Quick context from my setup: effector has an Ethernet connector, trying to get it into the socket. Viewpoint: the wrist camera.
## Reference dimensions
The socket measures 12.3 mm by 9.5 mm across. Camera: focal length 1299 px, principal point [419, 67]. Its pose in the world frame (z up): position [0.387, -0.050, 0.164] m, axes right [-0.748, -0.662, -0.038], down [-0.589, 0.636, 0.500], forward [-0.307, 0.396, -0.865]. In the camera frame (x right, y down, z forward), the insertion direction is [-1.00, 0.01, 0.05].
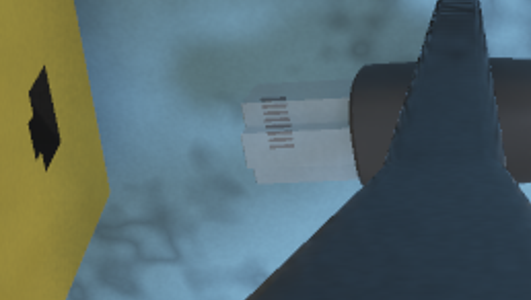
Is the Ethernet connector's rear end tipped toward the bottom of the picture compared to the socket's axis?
No

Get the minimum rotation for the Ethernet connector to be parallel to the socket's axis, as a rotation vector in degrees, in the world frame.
[4, -5, -7]

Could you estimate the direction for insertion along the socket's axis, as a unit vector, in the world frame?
[0.72, 0.69, 0.00]

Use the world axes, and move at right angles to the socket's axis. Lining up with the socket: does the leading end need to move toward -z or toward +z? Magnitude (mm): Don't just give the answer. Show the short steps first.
Move toward the bottom of the picture ≈ -2.4 mm, along [-0.58, 0.61, 0.54]
Move away from the viewer ≈ -3.2 mm, along [-0.37, 0.39, -0.84]
z: -2.4 × 0.54 + -3.2 × -0.84 = 1.4 mm
So: +z, 1.4 mm

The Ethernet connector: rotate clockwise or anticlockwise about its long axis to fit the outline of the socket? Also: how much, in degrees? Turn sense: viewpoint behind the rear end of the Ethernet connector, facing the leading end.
Anticlockwise, 9°

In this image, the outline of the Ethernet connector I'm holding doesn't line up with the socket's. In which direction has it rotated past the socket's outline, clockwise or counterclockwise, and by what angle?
Clockwise, 9°.

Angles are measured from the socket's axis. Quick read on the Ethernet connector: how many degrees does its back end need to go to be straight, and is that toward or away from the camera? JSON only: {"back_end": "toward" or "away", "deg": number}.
{"back_end": "away", "deg": 9}

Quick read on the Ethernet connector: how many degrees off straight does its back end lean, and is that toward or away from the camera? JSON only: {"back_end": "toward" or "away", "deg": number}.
{"back_end": "toward", "deg": 9}

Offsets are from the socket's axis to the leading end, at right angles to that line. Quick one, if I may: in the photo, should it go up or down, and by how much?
Up, 2.4 mm

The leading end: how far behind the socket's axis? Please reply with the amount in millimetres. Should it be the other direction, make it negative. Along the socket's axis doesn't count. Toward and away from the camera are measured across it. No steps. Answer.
3.2

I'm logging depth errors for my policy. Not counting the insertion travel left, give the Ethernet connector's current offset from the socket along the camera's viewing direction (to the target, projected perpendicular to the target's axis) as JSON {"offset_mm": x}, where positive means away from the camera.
{"offset_mm": 3.2}
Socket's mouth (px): [45, 118]
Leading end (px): [254, 133]
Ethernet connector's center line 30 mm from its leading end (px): [477, 123]
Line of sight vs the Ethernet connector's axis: 71°
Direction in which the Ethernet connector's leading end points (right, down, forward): [-0.98, 0.06, 0.20]
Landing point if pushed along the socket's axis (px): [53, 136]
